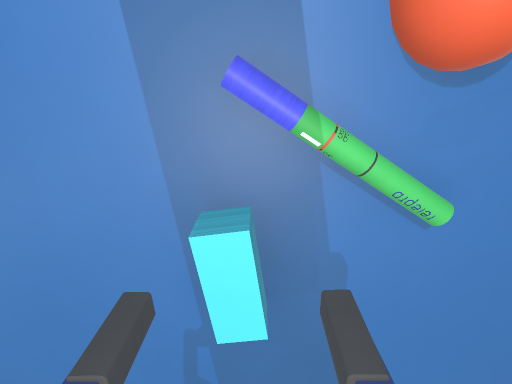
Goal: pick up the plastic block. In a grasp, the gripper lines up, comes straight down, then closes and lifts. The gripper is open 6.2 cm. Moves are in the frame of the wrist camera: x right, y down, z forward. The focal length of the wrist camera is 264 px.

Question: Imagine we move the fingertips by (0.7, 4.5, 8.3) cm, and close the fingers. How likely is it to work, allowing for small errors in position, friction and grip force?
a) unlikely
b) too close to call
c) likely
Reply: a
